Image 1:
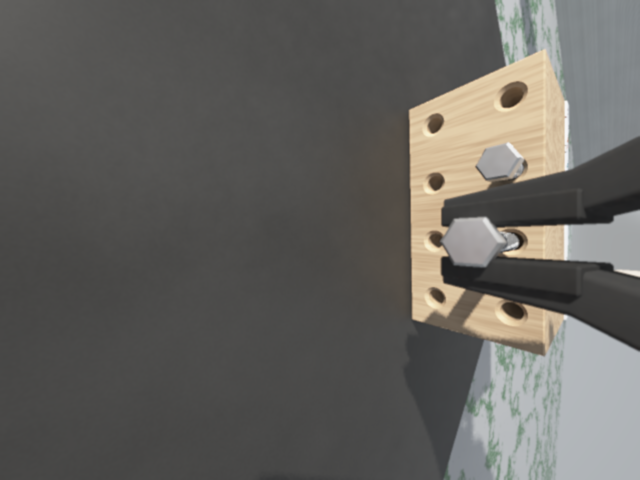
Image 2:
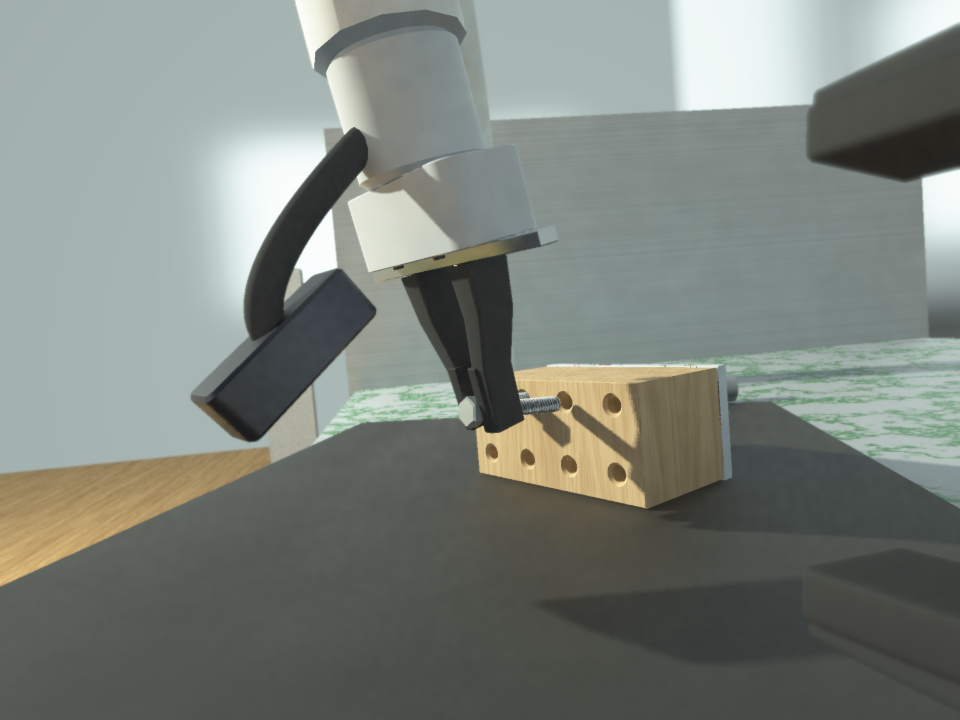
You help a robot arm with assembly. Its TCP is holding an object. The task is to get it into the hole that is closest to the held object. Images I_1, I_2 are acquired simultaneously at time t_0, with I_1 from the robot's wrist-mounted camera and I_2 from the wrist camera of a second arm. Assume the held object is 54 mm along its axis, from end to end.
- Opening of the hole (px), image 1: (510, 241)
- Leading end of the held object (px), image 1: (506, 242)
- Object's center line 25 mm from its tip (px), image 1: (493, 242)
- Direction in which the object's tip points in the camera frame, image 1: [0.73, 0.01, 0.69]
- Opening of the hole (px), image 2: (564, 402)
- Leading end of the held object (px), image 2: (555, 403)
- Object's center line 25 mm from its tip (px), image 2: (516, 407)
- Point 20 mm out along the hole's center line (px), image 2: (535, 408)
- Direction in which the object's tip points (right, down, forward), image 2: [0.81, -0.03, 0.58]
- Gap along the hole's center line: 6 mm
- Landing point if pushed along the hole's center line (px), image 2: (564, 402)
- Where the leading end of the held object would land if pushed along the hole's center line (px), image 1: (510, 241)
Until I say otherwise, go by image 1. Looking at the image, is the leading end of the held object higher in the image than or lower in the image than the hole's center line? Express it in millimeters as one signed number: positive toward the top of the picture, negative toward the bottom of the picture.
0
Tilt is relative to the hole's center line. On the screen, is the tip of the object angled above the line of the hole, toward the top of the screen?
No
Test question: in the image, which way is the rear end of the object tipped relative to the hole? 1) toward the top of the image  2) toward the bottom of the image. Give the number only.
1
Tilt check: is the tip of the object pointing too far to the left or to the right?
left
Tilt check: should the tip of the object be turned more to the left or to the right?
right
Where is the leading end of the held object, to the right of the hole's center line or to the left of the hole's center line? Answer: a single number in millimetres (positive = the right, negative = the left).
0
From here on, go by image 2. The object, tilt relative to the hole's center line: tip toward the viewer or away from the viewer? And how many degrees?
2 degrees toward
